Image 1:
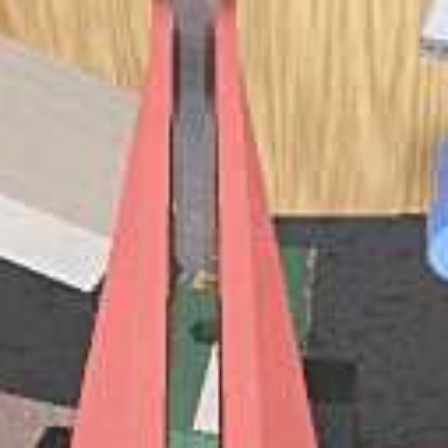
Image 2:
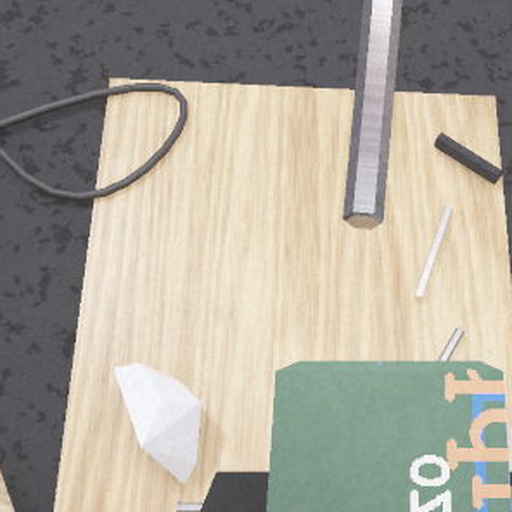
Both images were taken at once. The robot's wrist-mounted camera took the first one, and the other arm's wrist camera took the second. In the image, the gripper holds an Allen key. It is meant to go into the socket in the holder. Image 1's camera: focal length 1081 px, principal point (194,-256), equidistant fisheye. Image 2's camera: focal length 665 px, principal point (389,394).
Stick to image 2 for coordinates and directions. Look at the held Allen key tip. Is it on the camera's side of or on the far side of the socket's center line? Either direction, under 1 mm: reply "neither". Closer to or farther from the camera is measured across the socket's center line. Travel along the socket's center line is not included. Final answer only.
camera's side
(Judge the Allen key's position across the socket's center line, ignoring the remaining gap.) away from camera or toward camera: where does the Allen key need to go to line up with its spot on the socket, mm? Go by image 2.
away from camera, 6.6 mm
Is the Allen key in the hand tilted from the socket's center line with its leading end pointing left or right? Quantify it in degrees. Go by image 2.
4 degrees left
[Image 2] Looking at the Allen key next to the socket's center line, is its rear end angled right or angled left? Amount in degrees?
4 degrees right
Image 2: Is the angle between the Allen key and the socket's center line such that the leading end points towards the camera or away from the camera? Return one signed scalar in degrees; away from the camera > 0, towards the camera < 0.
11
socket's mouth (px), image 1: (207,331)
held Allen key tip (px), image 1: (194,257)
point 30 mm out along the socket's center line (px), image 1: (200,206)
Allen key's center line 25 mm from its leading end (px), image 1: (194,156)
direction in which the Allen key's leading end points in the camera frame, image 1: [0.00, 0.84, 0.54]
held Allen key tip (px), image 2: (362,222)
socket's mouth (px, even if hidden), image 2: (360,422)
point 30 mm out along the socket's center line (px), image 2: (363,226)
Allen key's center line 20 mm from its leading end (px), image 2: (375,88)
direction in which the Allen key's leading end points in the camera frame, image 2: [-0.08, 0.98, -0.17]
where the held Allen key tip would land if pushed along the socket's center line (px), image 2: (359,405)
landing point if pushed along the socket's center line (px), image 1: (201,363)
